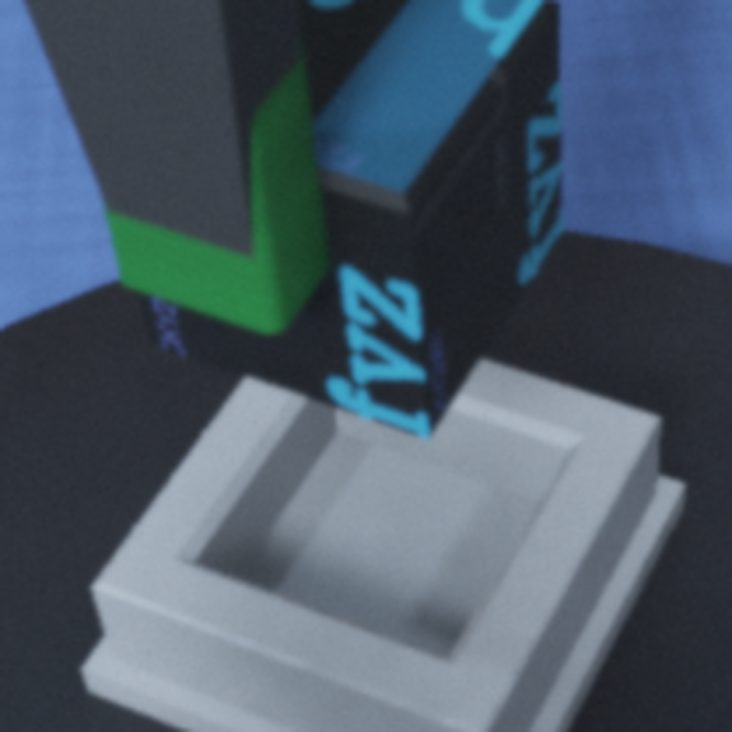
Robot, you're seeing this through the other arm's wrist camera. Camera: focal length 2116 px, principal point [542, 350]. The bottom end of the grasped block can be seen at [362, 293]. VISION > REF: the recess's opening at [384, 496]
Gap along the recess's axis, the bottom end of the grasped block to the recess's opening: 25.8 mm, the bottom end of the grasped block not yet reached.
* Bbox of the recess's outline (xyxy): [191, 359, 569, 650]
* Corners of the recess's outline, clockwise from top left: [328, 359], [569, 441], [448, 650], [191, 554]
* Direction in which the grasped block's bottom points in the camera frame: [0.02, 0.67, 0.74]
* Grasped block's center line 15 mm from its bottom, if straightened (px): [345, 152]
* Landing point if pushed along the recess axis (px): [385, 496]
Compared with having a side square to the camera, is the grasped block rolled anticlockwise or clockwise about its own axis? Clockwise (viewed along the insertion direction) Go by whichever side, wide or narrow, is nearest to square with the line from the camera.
Clockwise
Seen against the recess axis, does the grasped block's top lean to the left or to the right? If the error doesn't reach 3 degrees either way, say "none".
none
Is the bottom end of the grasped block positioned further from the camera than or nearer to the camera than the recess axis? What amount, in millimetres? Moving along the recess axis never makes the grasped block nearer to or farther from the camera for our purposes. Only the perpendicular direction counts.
0.0 mm
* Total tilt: 0 degrees
